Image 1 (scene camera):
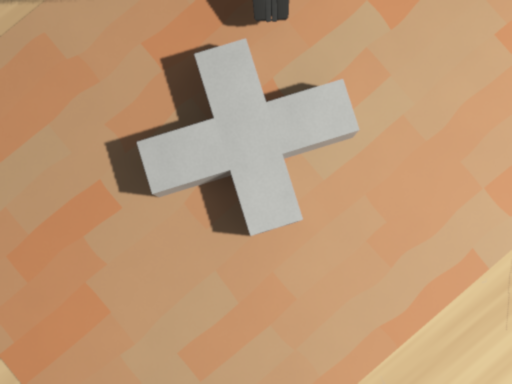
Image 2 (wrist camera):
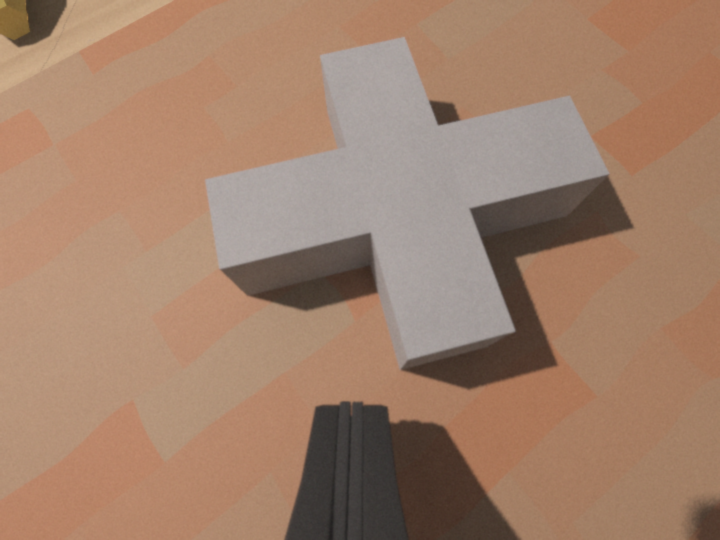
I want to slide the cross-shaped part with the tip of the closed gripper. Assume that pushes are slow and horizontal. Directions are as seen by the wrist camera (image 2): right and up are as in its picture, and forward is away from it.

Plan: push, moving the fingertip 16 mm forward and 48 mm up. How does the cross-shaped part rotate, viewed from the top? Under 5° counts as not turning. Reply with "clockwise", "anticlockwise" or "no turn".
clockwise
